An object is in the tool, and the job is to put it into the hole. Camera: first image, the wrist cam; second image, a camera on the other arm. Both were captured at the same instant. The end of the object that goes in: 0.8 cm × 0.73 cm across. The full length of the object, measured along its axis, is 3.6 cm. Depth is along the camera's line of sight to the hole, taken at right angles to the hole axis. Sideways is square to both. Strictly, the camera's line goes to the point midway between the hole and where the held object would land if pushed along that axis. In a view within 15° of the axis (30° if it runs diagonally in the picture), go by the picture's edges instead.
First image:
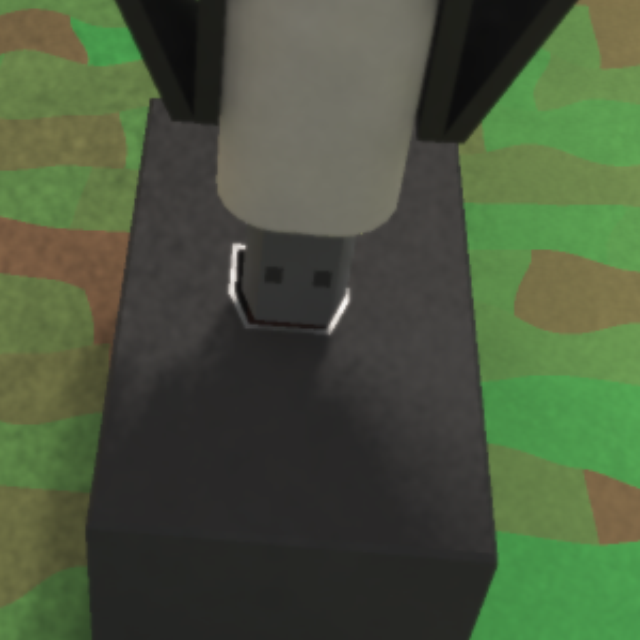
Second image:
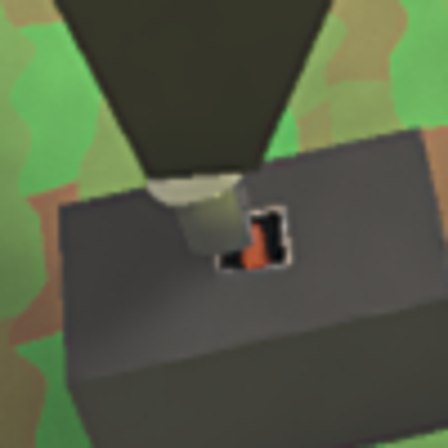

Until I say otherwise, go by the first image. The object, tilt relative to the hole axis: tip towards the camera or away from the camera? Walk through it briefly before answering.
If it were straight, the object would be seen about 41° from end-on
It's seen about 39° from end-on
Its tail end leans 41 - 39 = 2° towards the camera, so its tip points away from the camera
=> Away
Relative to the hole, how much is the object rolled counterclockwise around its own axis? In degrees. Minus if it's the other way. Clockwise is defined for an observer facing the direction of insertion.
-1
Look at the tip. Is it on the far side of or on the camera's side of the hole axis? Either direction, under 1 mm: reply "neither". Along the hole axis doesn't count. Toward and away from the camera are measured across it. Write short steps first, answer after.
The first image: tip at [293, 287], hole at [288, 289]
The second image: tip at [221, 230], hole at [250, 242]
Let g be the gap along the axis, d the offset away from the first image's camera, and s the offset to the right in the first image
s ≈ 0.4 mm
In the first image it looks 0.2 mm out along the axis: 0.66 g + 0.75 d = 0.2
In the second image it looks -2.9 mm across the axis (right is positive): 0.98 d - 0.19 s = -2.9
Solving: g = 3.6 mm, d = -2.9 mm
=> Camera's side
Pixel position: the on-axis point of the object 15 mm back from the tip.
[311, 150]
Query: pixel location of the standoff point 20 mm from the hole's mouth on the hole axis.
[311, 101]
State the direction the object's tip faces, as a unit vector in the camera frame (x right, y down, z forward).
[-0.01, 0.67, 0.74]
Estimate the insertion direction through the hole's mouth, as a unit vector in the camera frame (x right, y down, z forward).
[-0.02, 0.70, 0.71]
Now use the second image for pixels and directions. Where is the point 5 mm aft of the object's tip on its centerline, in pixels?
[211, 203]
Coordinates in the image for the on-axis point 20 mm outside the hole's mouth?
[216, 130]
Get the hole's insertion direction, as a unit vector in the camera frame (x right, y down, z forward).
[0.08, 0.72, 0.69]
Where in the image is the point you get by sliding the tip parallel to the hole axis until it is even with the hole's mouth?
[227, 249]
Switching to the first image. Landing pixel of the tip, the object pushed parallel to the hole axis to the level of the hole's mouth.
[290, 316]
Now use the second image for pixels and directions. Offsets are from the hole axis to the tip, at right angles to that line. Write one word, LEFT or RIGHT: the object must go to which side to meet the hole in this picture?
RIGHT
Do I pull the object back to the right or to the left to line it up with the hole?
right
